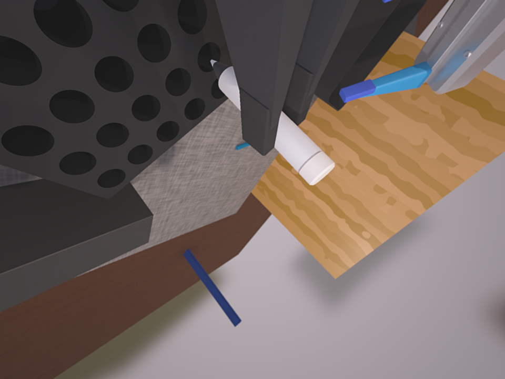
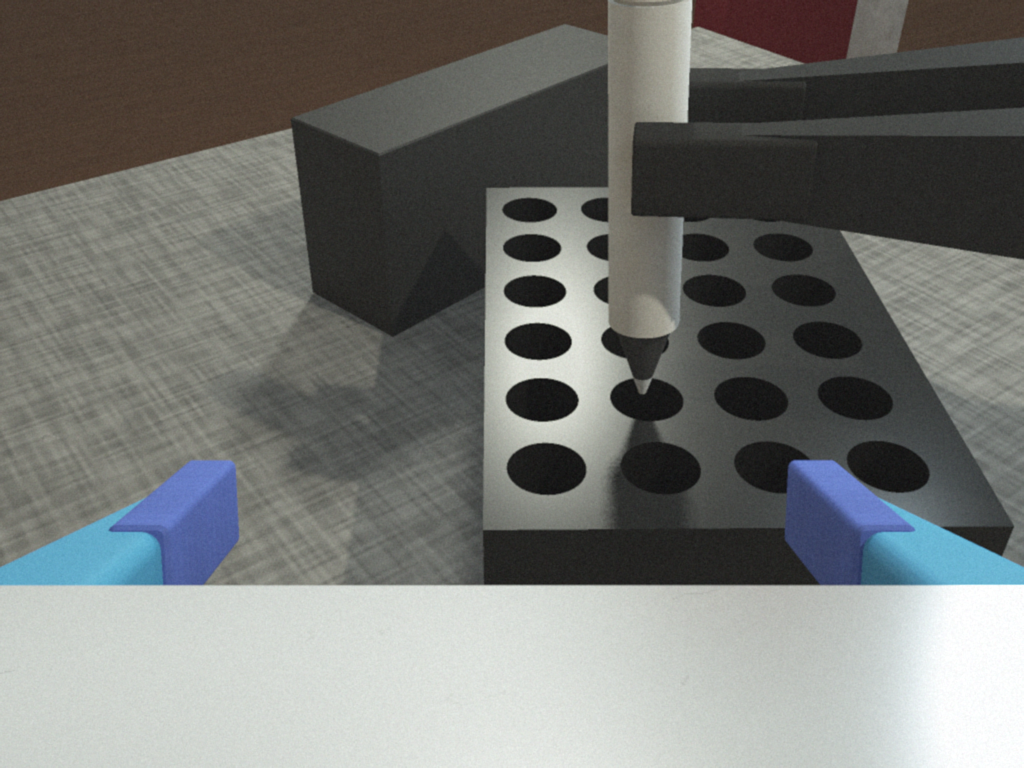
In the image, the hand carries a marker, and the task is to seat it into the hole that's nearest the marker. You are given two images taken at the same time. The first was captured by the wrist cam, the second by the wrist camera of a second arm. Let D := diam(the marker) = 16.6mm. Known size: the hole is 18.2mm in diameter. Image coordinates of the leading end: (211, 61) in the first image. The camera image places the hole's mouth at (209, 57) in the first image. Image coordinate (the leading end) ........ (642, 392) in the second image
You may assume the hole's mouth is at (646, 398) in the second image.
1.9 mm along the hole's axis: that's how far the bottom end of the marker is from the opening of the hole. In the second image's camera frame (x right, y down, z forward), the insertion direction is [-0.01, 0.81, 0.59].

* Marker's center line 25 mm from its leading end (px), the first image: (234, 84)
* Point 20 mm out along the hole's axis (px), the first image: (228, 73)
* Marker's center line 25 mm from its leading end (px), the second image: (644, 301)
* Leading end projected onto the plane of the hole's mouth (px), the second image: (641, 398)
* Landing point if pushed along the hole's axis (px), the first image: (209, 59)

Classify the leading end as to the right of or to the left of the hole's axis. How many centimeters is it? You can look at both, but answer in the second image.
0.1 cm left

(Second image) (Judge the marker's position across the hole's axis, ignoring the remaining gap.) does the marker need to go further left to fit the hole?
no

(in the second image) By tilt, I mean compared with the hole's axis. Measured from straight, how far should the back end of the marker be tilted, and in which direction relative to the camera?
4°, toward the camera

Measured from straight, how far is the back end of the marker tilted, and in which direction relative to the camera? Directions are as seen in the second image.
4°, away from the camera

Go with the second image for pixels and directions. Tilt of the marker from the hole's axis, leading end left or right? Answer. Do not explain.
Right
